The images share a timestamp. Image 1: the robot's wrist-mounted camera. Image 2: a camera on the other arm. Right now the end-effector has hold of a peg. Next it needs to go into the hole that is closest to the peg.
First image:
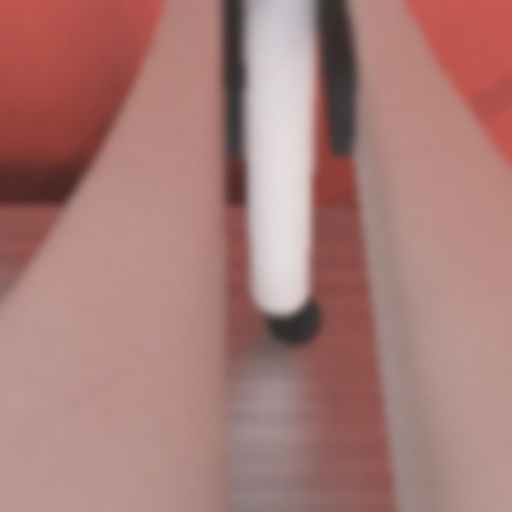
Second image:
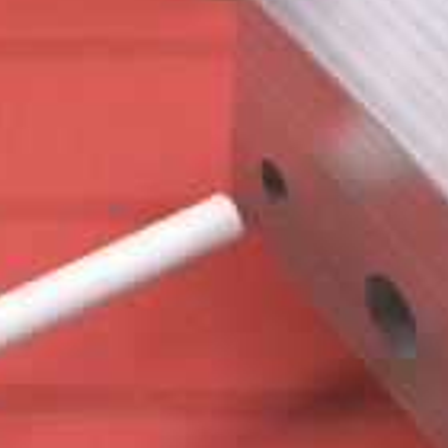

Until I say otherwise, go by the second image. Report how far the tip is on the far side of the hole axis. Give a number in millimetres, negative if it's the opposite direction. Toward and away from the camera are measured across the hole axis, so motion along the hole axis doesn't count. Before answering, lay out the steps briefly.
The second image: tip at [228, 216], hole at [273, 183]
The first image: tip at [279, 286], hole at [294, 318]
Let g be the gap along the axis, d the offset away from the second image's camera, and s the offset downward in the second image
s ≈ 1.4 mm
In the second image it looks 6.3 mm out along the axis: 0.92 g + 0.4 d = 6.3
In the first image it looks 2.8 mm out along the axis: 0.4 g + 0.79 d + 0.46 s = 2.8
Solving: g = 7.3 mm, d = -0.9 mm
So: -0.9

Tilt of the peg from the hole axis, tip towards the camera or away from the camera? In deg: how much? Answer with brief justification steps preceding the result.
Tip at [228, 216]
30 mm back along its center line: [5, 321]
If it were straight, that would be at [0, 316]
The difference has a component of 1.5 px towards the camera
At about 2.4 px/mm, that's 1.5 / 2.4 = 0.6 mm
Its back end leans asin(0.6 / 30) = 1° that way, so its tip points away from the camera
So: away, 1 degree
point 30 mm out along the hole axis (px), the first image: [308, 175]
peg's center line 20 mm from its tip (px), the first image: [279, 189]
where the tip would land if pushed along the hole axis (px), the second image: [282, 192]
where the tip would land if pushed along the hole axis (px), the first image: [277, 317]
